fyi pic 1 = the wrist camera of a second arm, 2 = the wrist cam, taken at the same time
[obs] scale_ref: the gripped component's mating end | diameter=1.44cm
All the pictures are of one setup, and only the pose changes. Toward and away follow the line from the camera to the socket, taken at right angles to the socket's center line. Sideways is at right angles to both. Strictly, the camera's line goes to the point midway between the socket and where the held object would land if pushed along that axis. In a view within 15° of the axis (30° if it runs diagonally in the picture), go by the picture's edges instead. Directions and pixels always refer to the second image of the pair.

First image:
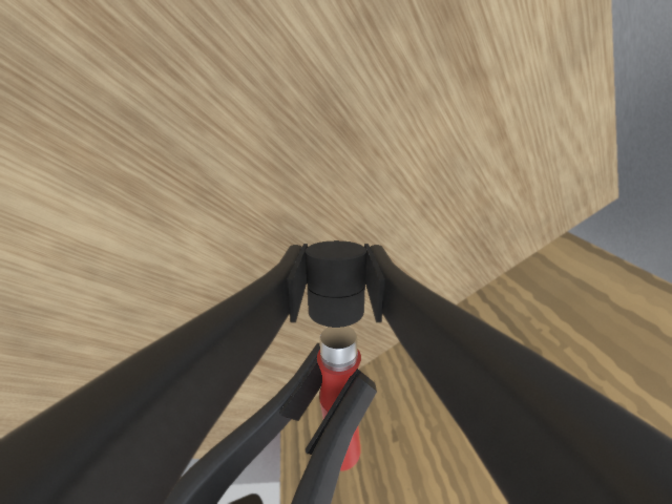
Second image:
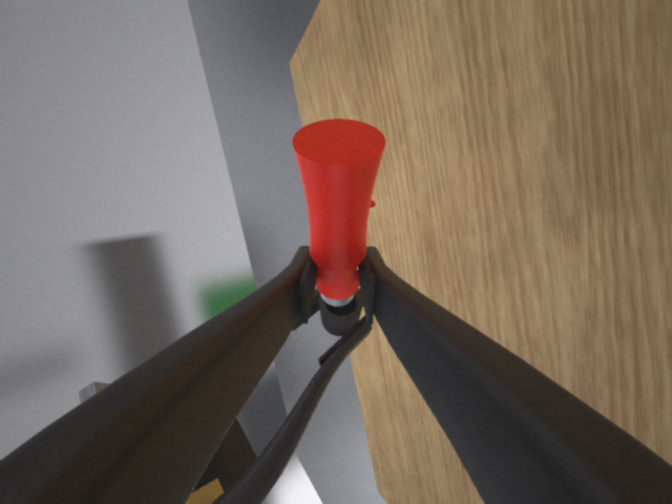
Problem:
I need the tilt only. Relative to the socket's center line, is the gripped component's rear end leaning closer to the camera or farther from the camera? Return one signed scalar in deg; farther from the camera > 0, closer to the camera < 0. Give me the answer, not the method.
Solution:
1
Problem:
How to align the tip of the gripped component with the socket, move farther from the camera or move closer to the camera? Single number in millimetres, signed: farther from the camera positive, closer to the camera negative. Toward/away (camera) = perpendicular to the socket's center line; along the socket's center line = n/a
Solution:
0.7
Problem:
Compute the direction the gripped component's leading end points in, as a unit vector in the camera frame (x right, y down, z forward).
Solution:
[0.00, 0.60, 0.80]

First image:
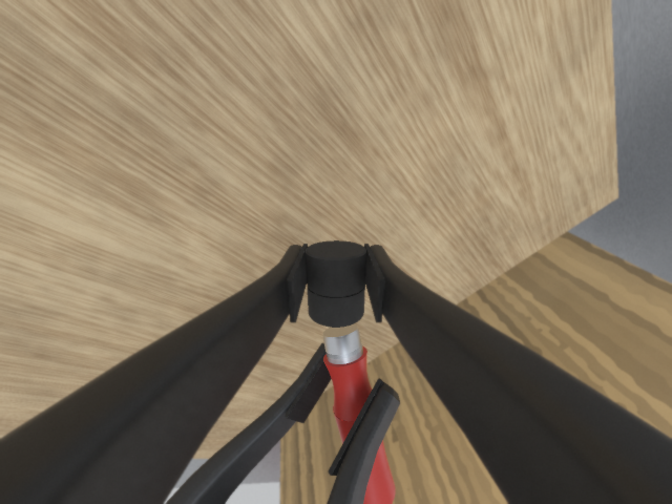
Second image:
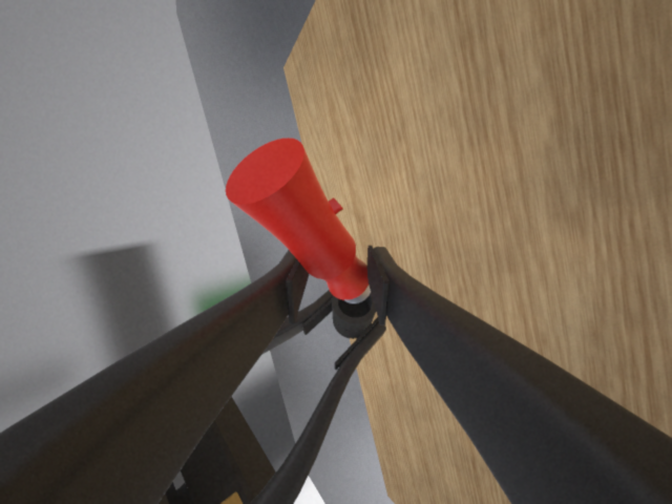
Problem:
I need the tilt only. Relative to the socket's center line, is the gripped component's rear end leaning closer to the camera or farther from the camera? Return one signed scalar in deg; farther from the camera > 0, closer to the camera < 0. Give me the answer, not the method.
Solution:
-9
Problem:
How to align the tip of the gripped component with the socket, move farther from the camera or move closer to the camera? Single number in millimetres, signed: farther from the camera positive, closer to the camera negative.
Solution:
-1.8
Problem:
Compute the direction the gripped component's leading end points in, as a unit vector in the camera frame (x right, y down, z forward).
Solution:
[0.35, 0.49, 0.80]

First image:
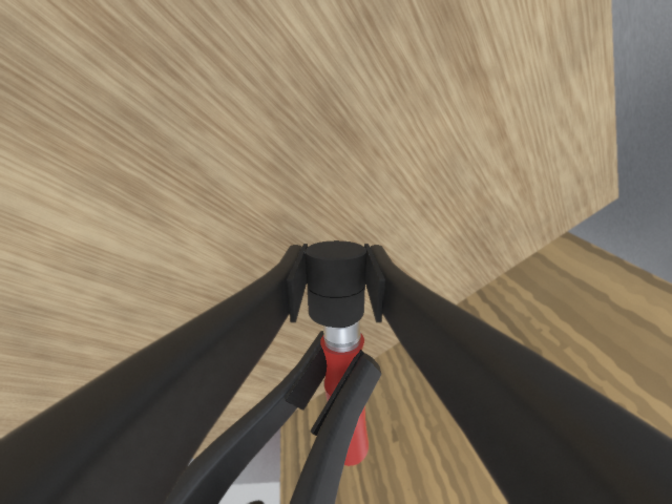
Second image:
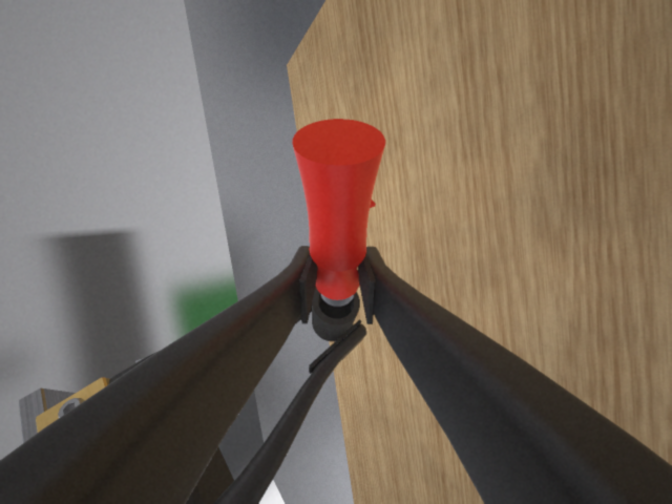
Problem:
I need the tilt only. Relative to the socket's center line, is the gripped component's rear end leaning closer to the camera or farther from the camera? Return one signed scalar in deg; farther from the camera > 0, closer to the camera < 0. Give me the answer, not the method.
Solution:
-2
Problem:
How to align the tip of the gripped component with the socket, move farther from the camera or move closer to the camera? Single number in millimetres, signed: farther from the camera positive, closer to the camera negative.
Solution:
-2.5
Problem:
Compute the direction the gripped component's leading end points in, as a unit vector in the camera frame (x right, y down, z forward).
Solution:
[0.00, 0.60, 0.80]

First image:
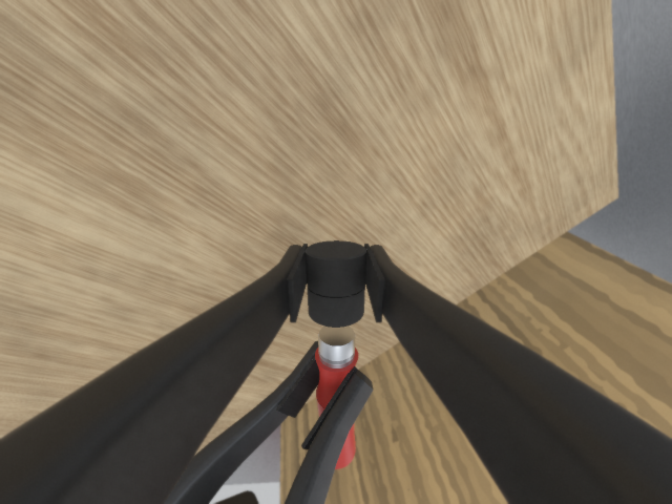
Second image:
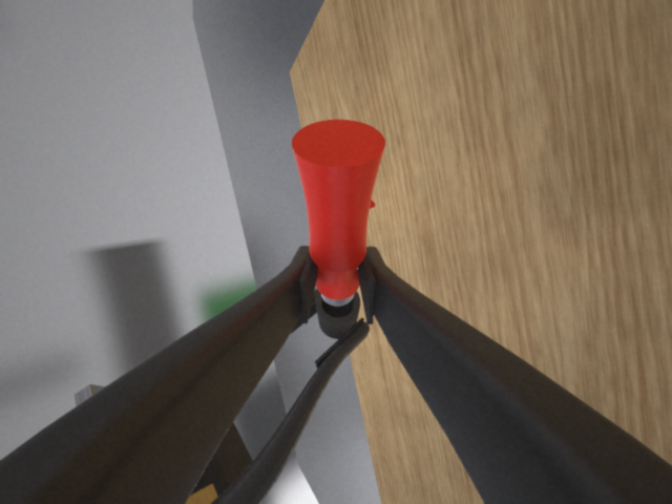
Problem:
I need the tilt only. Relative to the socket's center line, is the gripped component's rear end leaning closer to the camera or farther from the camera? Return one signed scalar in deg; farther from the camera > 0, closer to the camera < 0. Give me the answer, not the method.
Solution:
0
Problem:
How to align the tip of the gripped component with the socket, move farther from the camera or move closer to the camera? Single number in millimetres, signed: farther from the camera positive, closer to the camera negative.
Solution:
0.0
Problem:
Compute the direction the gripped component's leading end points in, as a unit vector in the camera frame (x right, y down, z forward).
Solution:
[0.00, 0.59, 0.80]

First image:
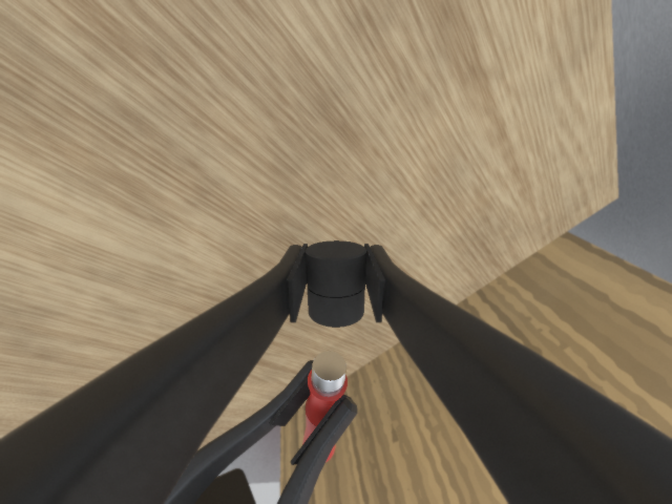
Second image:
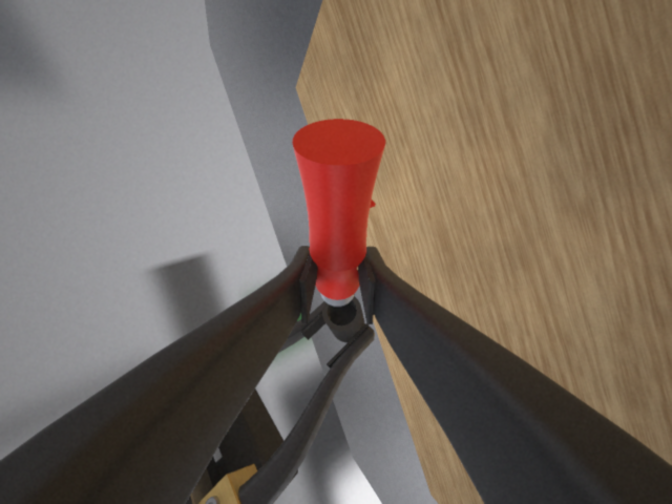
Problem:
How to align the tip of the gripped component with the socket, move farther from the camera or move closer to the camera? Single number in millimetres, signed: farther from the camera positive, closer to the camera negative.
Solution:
2.3
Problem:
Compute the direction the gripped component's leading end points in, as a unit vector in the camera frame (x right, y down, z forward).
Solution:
[0.00, 0.60, 0.80]

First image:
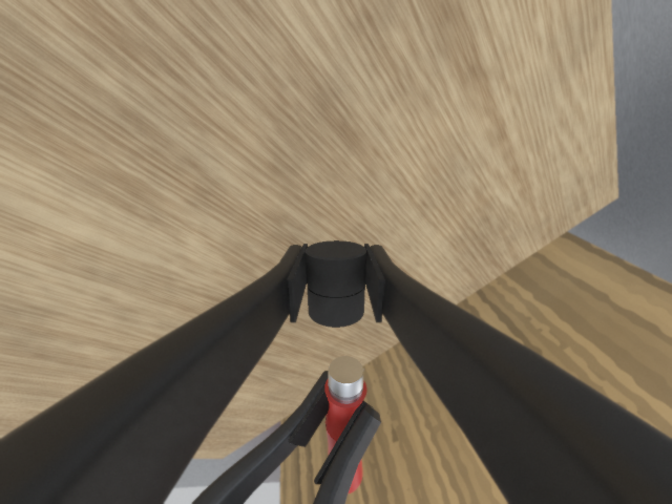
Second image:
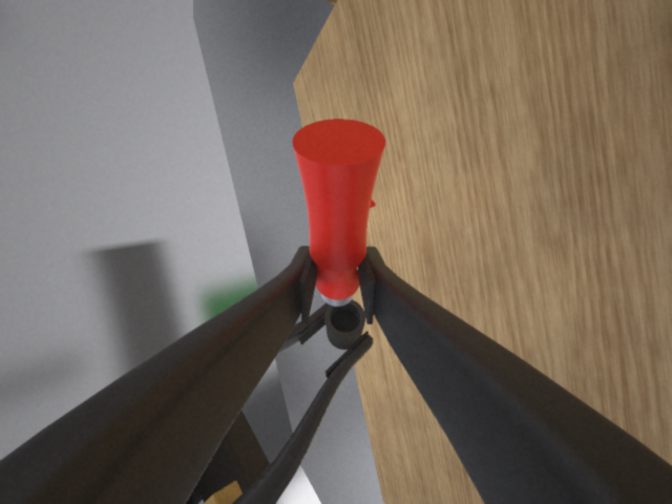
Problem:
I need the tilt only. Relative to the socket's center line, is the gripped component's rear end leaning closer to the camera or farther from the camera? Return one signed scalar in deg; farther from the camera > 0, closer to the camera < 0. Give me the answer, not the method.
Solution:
0
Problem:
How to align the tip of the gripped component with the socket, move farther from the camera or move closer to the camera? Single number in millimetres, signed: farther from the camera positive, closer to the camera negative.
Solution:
-1.4
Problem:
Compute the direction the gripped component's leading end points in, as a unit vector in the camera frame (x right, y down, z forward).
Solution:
[0.00, 0.60, 0.80]
